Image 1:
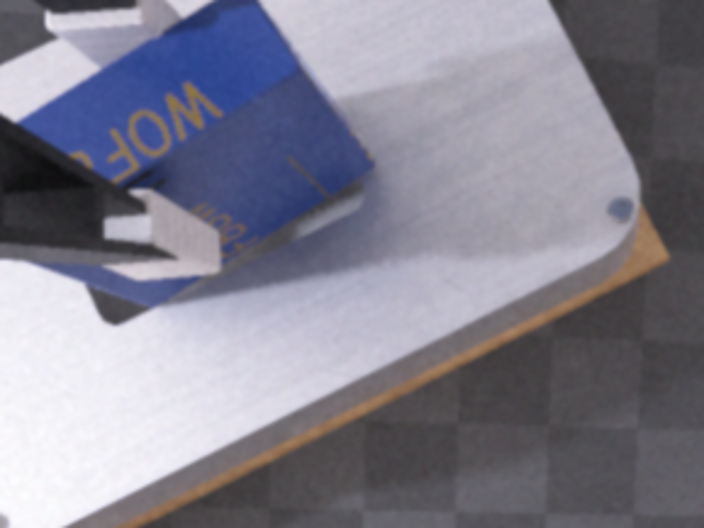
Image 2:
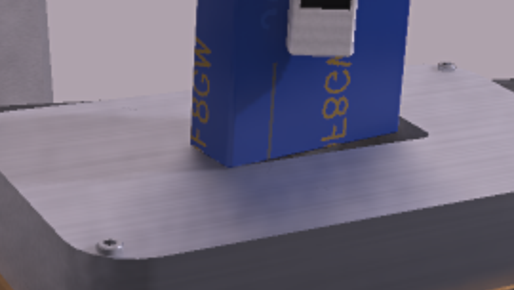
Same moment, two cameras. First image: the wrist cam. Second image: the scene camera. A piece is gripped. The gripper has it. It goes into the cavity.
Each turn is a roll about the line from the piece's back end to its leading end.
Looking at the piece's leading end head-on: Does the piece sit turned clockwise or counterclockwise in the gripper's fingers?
clockwise

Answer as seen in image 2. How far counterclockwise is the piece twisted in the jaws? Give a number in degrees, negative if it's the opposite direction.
+29

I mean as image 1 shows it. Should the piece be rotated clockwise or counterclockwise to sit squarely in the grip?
clockwise

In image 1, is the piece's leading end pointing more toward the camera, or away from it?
away
